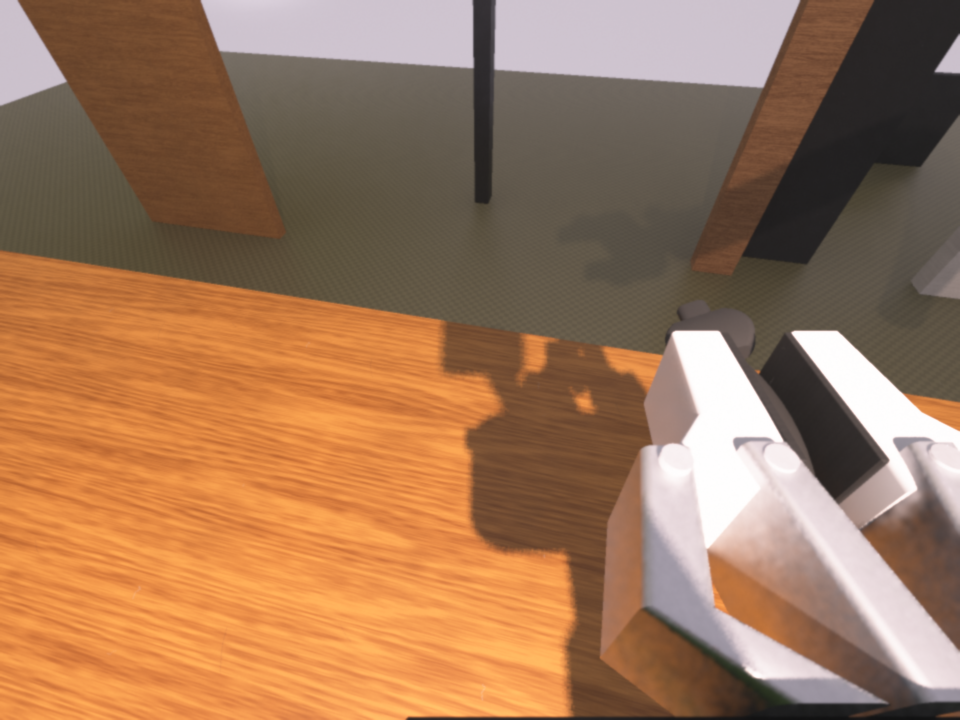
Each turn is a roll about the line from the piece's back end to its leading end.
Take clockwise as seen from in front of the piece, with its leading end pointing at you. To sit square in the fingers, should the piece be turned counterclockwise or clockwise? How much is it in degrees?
25 deg counterclockwise
